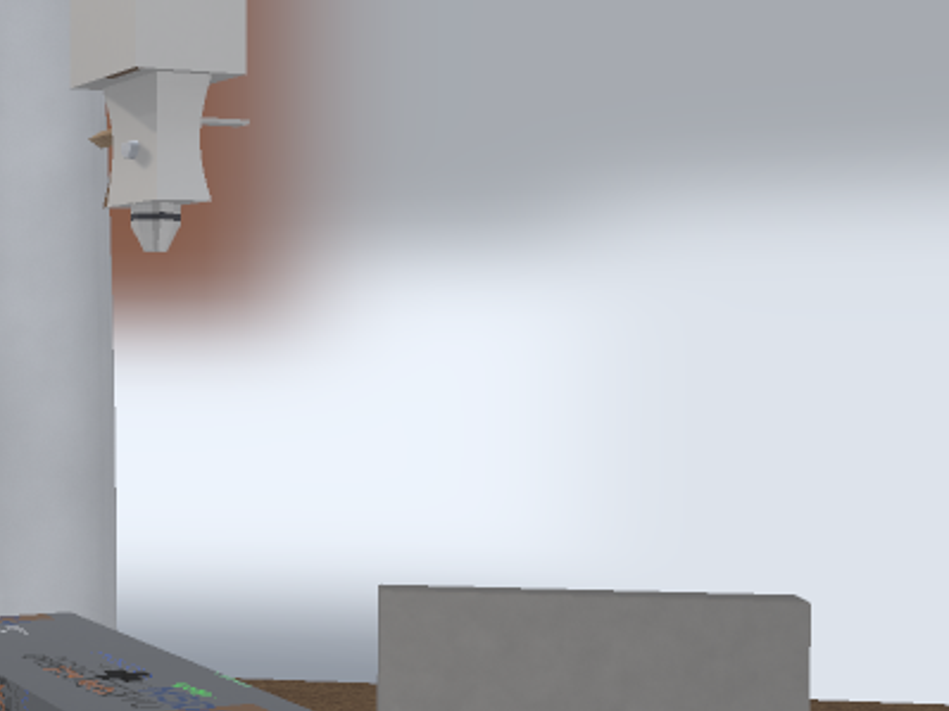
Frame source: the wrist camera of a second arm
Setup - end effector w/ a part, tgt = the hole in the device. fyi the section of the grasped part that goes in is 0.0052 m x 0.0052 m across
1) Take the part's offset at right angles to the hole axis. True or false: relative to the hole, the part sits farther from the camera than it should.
True

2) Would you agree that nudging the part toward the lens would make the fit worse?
No

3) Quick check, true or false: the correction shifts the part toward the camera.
True

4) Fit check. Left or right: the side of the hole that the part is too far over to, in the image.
Right

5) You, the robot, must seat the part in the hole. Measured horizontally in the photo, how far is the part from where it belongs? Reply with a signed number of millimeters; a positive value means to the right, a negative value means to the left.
+3.3 mm

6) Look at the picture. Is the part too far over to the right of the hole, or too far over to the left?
right
